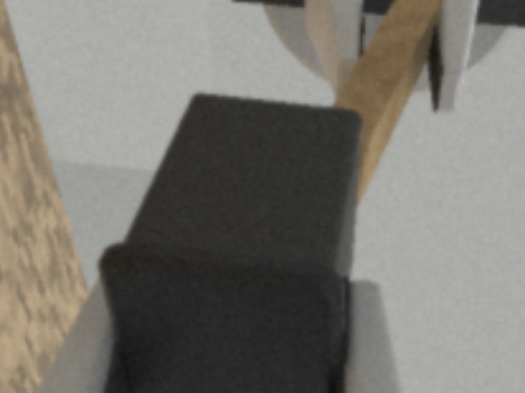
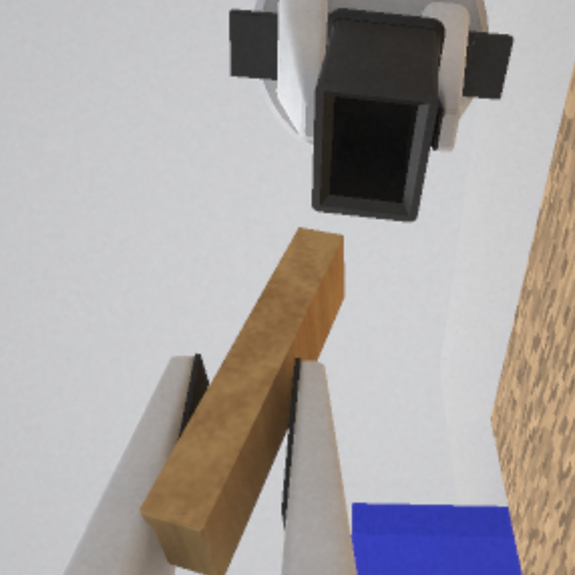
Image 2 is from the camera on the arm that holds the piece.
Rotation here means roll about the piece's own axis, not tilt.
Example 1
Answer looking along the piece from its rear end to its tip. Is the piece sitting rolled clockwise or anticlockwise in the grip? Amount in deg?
Anticlockwise, 3°
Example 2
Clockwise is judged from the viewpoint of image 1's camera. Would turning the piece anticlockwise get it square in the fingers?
Yes
